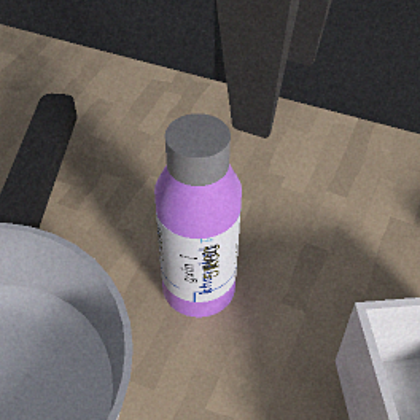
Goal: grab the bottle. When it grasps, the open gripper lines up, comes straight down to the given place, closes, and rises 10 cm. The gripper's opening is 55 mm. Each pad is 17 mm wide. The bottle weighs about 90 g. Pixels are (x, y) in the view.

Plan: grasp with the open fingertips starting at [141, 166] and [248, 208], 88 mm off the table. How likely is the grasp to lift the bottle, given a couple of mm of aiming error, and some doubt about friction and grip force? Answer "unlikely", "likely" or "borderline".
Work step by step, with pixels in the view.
Way in: clear.
The fingers overlap it by 25 mm from their tips.
Width at the pads: 33 mm
Once gripped, the pads press on it about 25° from head-on.
Weight: about 90 g
Center of mass: [198, 229], 7 mm horizontally from the middle of where it's gripped
The pads can hold that.
Answer: likely
